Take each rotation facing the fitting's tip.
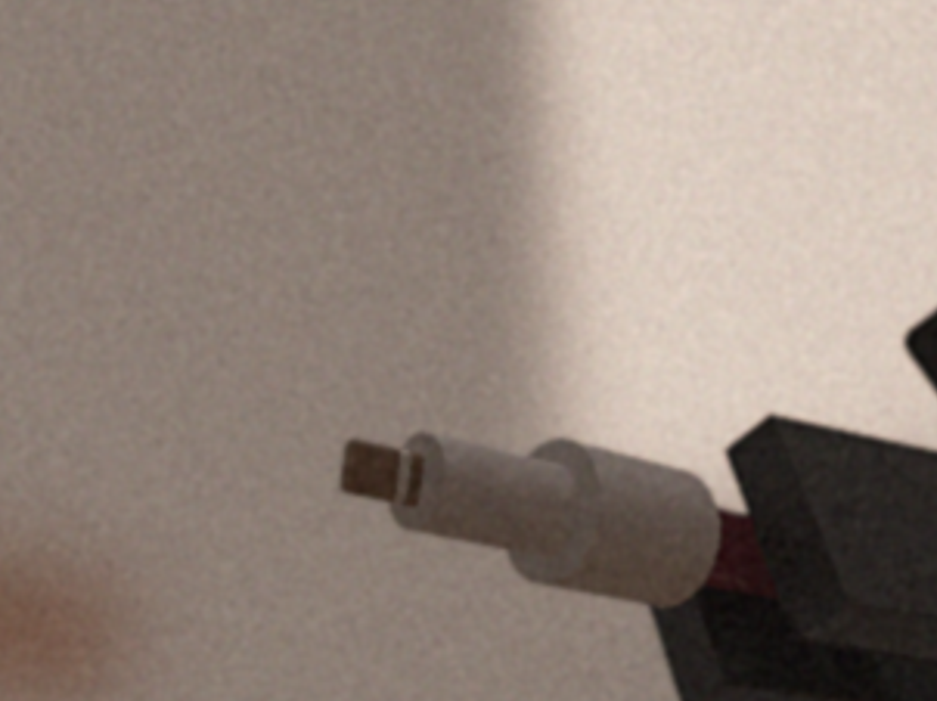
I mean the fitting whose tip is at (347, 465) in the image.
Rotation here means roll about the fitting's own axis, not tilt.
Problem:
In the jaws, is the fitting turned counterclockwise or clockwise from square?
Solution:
Clockwise
